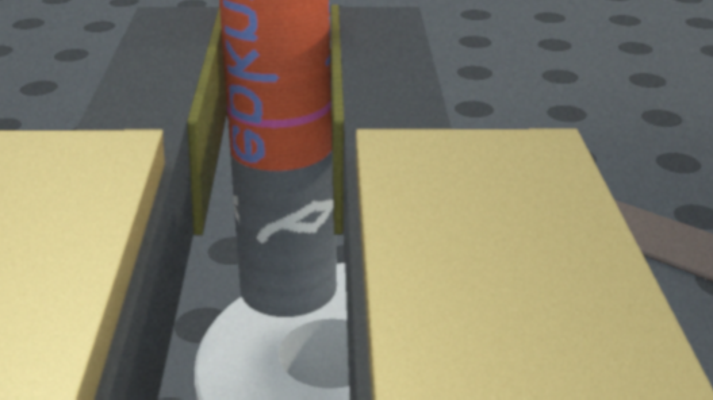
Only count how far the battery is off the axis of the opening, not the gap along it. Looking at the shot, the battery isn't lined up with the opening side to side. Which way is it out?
Left

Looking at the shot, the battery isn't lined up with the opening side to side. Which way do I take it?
Right

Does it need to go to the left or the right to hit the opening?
right

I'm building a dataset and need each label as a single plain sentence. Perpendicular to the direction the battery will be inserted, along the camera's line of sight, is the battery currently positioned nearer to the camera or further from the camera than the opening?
It is positioned further from the camera.

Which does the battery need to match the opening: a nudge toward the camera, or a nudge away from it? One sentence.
It needs a nudge toward the camera.

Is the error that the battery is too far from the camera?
Yes
